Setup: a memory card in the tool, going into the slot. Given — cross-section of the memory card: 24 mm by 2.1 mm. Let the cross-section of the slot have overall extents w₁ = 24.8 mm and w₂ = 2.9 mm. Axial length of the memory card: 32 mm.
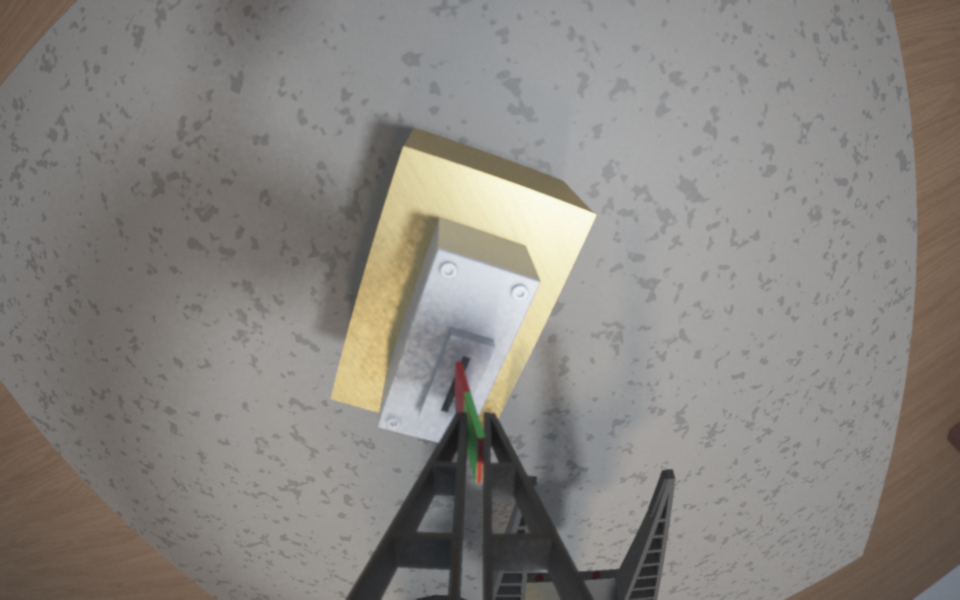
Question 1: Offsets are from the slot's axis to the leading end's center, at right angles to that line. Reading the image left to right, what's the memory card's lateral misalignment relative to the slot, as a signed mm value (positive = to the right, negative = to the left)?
+1 mm
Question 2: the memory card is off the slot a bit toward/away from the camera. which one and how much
toward, 1 mm
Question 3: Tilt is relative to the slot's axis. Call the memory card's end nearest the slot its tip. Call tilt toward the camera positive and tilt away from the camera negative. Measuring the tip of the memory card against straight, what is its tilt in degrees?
+10°
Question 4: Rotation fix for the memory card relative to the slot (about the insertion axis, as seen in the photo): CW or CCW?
CW
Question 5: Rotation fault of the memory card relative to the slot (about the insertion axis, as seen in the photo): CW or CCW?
CCW
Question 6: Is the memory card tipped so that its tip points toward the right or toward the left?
Its tip points toward the left.
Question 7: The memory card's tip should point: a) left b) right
b
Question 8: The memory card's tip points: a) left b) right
a
